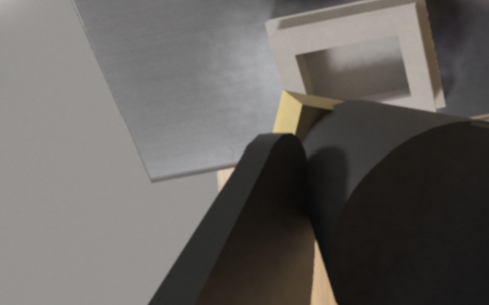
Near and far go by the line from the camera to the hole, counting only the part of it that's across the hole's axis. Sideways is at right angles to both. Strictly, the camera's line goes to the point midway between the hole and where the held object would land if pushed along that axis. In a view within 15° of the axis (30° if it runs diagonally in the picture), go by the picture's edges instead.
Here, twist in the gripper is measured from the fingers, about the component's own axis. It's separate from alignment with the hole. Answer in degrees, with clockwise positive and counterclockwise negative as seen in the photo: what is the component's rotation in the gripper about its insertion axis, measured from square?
+18°
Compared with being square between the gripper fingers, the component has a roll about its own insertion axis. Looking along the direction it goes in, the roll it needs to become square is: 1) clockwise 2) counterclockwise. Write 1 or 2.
2
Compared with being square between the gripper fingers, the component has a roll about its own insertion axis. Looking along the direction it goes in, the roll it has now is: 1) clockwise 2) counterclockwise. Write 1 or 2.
1
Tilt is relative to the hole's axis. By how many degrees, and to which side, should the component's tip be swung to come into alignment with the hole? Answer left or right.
25 degrees, right
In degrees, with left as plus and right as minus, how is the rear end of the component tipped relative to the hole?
-25°
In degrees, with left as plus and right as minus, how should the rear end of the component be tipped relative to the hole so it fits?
+25°
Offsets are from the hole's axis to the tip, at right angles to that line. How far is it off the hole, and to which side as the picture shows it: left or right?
1.5 mm to the right
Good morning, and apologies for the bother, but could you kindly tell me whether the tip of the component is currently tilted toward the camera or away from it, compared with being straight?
Away
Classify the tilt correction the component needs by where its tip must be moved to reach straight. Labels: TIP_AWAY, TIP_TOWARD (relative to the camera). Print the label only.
TIP_TOWARD
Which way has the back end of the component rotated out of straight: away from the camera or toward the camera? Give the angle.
Toward the camera, 17°
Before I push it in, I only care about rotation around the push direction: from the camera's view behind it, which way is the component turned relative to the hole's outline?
Clockwise
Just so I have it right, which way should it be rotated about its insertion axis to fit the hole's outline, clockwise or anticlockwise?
Anticlockwise
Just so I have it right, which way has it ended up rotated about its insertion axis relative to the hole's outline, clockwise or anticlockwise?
Clockwise
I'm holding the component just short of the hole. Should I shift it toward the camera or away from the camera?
I should shift it away from the camera.
